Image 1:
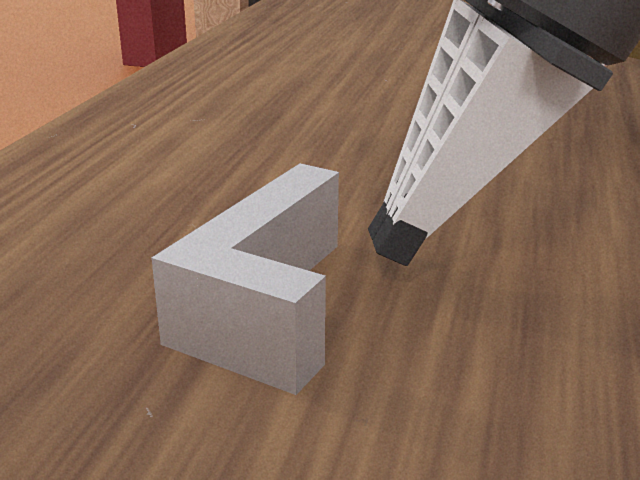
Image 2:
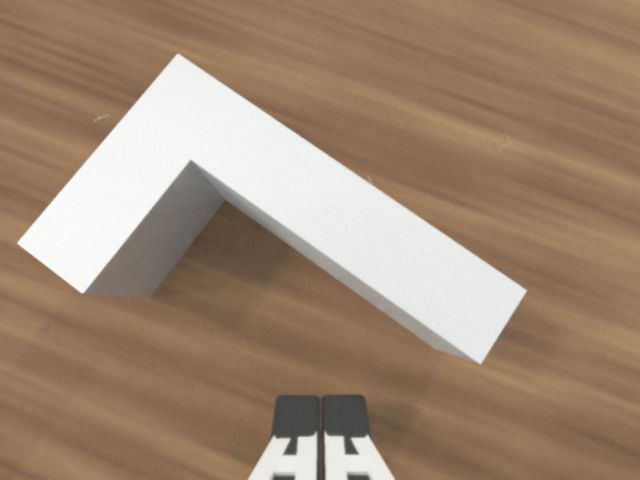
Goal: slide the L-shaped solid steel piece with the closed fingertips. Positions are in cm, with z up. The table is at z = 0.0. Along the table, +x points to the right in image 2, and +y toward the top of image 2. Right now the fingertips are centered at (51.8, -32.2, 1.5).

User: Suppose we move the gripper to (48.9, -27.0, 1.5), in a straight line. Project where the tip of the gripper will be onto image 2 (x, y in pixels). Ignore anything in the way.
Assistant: (202, 187)

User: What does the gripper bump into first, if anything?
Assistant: The L-shaped solid steel piece
